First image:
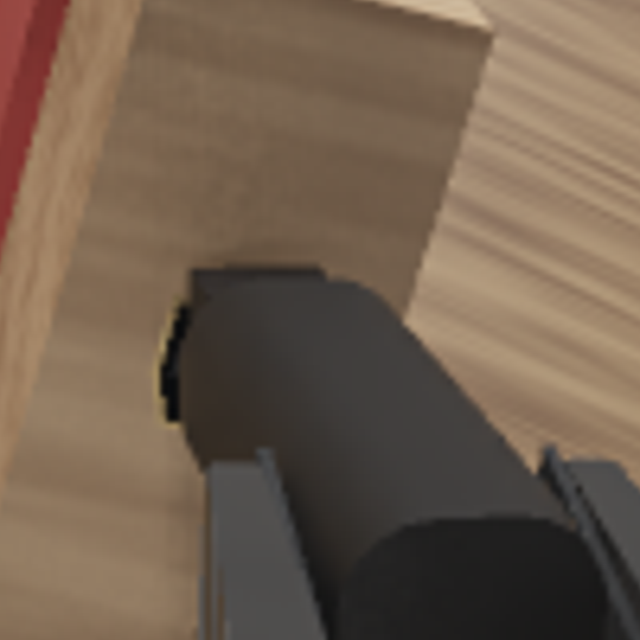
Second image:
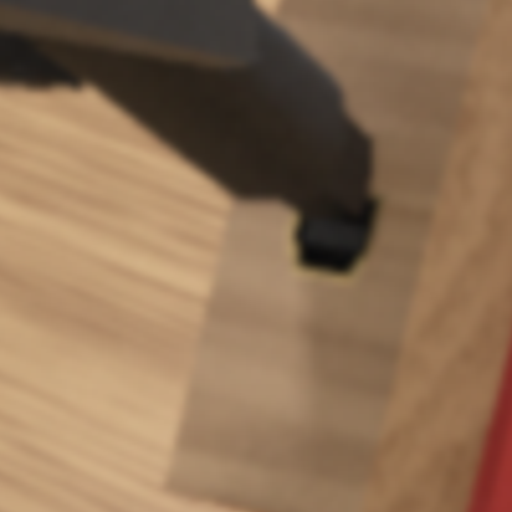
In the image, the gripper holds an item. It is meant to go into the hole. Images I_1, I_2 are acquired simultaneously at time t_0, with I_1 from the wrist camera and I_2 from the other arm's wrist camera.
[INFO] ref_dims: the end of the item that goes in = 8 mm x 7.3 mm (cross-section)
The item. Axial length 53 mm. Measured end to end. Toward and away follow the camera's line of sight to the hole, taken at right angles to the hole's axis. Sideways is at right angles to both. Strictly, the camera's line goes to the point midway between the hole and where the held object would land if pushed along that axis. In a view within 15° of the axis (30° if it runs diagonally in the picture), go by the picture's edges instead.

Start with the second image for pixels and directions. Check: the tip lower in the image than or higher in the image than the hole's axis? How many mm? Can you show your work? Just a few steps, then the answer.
Tip at x=334, y=182, hole at x=332, y=232
Gap along the axis ≈ 2.0 mm
Pushed straight in, it lands at x=343, y=187
Its miss has a component of 45.4 px up in the image
Scale that way ≈ 10.88 px/mm
Offset = 45.4 / 10.88 = 4.2 mm
Final answer: 4.2 mm higher

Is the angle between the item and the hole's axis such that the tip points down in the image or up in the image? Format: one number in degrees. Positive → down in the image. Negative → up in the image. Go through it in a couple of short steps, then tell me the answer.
Tip at x=334, y=182
20 mm back along its center line: x=243, y=103
If it were straight, that would be at x=237, y=126
The difference has a component of 22.7 px up in the image
At about 11.82 px/mm, that's 22.7 / 11.82 = 1.9 mm
Its rear end leans asin(1.9 / 20) = 5° that way, so its tip points down in the image
Final answer: 5

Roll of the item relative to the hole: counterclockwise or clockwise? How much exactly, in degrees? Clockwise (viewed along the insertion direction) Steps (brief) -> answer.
Across its tip, its midline runs from x=332, y=220 to x=337, y=143
Matched to the hole, that would run from x=323, y=219 to x=345, y=144
So it's rolled about 14° counterclockwise
Final answer: 14° counterclockwise

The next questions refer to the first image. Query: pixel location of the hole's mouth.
x=225, y=373

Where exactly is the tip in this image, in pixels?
x=251, y=323

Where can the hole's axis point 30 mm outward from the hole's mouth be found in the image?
x=311, y=587

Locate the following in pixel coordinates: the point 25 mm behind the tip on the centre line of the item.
x=339, y=449

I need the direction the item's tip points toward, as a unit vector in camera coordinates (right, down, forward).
[-0.03, -0.29, 0.96]

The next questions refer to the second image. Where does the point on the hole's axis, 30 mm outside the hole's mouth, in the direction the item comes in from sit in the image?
x=182, y=152

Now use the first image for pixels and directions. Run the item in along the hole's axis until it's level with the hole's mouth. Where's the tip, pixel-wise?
x=246, y=311

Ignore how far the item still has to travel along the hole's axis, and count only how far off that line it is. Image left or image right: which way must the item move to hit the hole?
Image left

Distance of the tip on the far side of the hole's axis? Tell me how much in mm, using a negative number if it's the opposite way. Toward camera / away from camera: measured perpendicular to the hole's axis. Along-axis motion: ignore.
-3.4

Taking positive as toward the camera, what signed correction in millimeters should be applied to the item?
-3.4 mm
